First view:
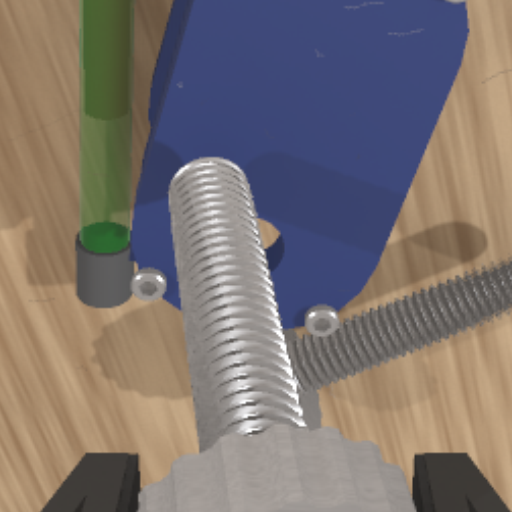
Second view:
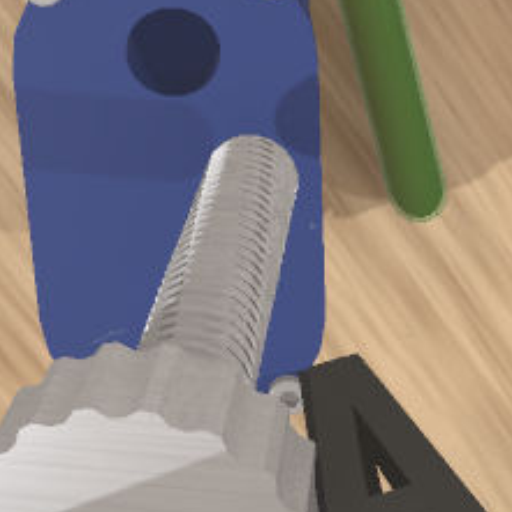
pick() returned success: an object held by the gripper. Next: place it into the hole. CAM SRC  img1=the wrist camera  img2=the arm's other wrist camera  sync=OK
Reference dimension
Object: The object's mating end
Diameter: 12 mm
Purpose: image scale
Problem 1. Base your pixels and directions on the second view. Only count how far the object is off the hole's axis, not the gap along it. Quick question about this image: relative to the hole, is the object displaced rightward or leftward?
It's displaced rightward.
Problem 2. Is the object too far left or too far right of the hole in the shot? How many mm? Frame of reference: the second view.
Right, 11.7 mm
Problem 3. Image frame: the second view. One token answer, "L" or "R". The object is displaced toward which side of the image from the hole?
R
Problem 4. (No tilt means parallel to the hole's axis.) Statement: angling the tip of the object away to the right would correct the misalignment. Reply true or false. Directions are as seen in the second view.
false
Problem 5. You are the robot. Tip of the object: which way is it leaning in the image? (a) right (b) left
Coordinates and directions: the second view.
a
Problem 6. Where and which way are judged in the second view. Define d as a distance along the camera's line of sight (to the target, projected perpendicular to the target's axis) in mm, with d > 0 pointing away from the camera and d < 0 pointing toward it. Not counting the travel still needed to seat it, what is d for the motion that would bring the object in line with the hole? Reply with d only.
-12.6
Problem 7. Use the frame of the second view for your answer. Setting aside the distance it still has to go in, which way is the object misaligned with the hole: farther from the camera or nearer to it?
Farther
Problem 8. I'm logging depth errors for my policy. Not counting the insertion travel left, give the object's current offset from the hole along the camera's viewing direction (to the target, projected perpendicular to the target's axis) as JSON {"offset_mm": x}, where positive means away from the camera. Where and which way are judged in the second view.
{"offset_mm": 12.6}
